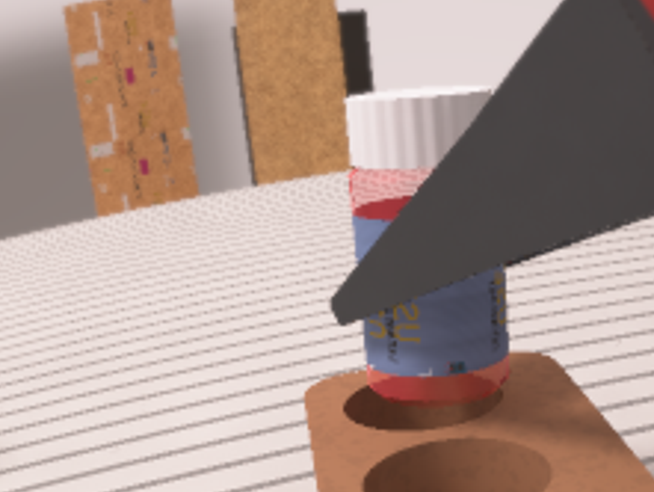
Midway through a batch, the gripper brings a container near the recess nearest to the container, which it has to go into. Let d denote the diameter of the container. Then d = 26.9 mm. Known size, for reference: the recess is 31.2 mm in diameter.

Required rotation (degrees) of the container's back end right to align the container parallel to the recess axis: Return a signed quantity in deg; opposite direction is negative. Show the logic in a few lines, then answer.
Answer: Bottom at (439, 385)
50 mm back along its center line: (420, 122)
If it were straight, that would be at (415, 123)
The difference has a component of 5.3 px right
At about 5.72 px/mm, that's 5.3 / 5.72 = 0.9 mm
Its back end leans asin(0.9 / 50) = 1° that way, so its bottom points left
=> -1
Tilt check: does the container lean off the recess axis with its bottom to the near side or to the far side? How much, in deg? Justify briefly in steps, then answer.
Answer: If it were straight, the container would be seen about 69° from end-on
It's seen about 70° from end-on
Its back end leans 70 - 69 = 1° to the far side, so its bottom points to the near side
=> near side, 1 deg
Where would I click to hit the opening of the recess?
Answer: (422, 399)
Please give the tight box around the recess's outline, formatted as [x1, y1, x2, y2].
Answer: [343, 371, 502, 431]
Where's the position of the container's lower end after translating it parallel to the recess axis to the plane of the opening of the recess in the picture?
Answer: (441, 404)
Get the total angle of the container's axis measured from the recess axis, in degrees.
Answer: 2 deg
